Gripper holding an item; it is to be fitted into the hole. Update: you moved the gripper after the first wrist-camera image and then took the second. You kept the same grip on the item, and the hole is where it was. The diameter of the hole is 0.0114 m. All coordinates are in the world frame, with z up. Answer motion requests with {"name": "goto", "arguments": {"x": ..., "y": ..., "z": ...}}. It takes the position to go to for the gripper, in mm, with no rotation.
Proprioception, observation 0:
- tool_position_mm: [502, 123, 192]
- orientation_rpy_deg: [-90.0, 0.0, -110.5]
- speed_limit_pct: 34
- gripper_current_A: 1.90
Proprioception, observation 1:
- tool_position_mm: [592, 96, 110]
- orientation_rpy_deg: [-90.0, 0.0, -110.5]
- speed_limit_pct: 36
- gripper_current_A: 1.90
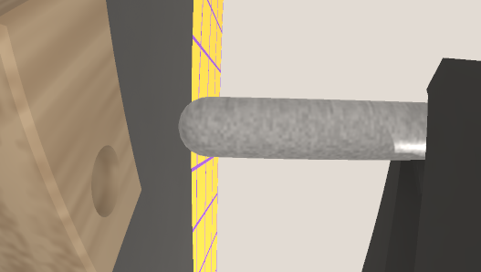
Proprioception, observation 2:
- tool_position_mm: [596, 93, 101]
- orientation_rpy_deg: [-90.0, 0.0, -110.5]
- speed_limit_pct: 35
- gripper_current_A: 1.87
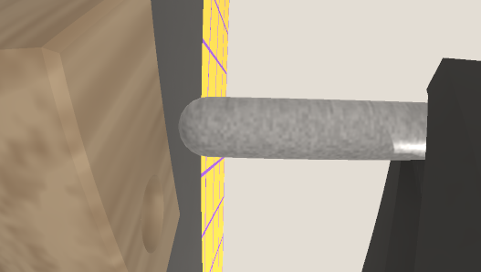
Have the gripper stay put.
{"name": "goto", "arguments": {"x": 596, "y": 93, "z": 101}}
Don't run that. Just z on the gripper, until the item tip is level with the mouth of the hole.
{"name": "goto", "arguments": {"x": 596, "y": 93, "z": 99}}
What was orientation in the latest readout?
[-90.0, 0.0, -110.5]
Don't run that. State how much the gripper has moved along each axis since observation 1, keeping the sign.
[4, -3, -9]
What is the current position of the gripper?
[596, 93, 101]
